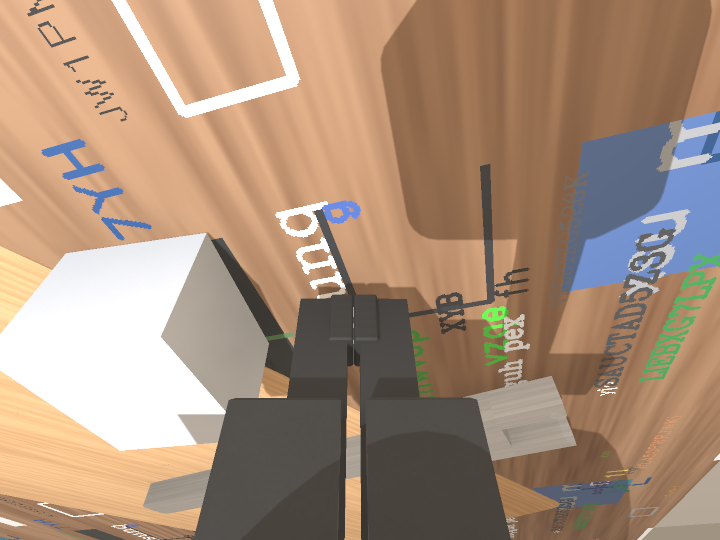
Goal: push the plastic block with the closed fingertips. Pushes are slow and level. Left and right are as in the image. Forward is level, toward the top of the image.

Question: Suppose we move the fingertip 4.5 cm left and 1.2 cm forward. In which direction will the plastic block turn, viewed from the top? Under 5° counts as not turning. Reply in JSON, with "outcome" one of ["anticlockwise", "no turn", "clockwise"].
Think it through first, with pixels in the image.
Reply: The push goes from (353, 308) to (185, 279).
In the image, it goes mostly left.
The center of mass is at (160, 348). Projected to the push's height, it's at (169, 328).
The push's line passes above the center of mass.
Pushing left, above the center of mass, turns it counterclockwise.
Answer: {"outcome": "anticlockwise"}
